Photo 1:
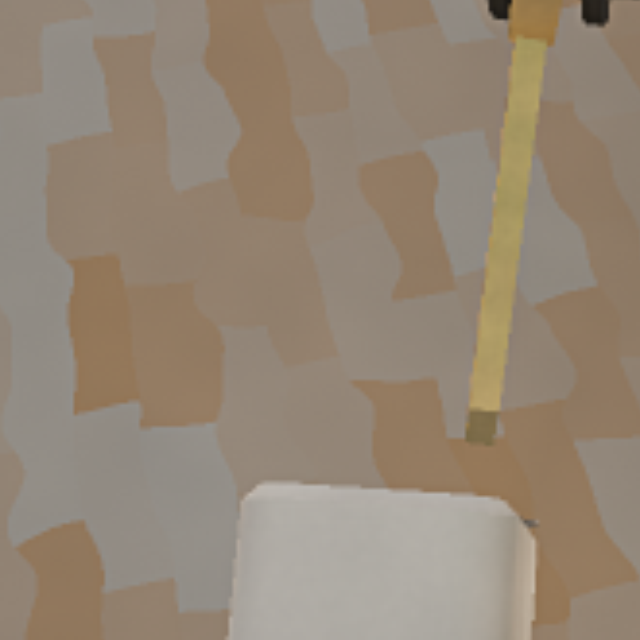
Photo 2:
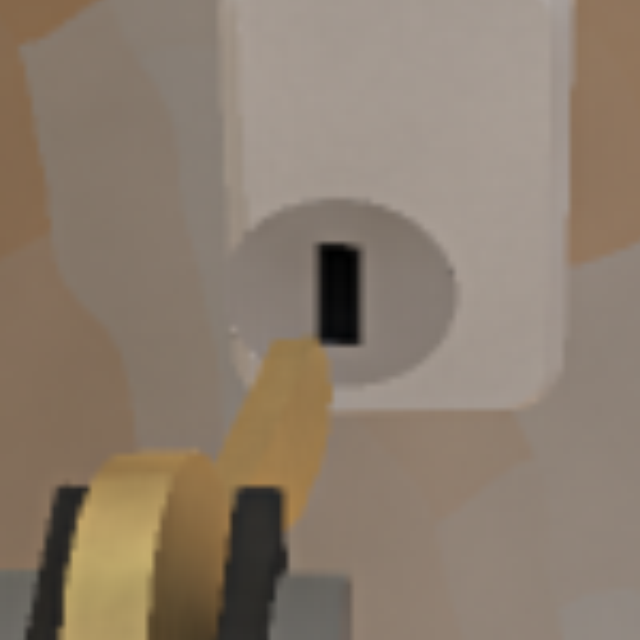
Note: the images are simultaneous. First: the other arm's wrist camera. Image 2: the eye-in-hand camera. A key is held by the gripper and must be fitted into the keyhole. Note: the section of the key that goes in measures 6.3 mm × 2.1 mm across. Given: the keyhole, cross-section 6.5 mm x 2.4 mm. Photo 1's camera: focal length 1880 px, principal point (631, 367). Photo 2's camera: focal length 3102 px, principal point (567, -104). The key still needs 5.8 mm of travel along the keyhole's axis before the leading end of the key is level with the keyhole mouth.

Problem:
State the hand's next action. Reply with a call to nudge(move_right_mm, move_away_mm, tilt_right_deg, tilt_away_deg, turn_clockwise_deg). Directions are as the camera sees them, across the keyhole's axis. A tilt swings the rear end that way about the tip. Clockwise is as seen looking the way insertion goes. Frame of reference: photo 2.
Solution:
nudge(1.1, -0.9, 6, 19, 7)
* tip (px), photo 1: (478, 441)
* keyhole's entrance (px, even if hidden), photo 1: (454, 518)
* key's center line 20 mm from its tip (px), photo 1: (513, 168)
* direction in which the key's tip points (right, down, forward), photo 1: [-0.14, 0.97, 0.18]
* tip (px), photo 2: (309, 377)
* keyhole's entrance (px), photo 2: (339, 294)
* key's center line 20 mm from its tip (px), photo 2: (244, 530)
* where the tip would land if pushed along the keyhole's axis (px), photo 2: (316, 307)
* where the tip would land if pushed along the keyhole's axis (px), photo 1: (472, 520)

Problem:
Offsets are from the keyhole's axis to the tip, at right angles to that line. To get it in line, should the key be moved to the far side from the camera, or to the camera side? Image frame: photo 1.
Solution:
To the camera side, 1 mm.
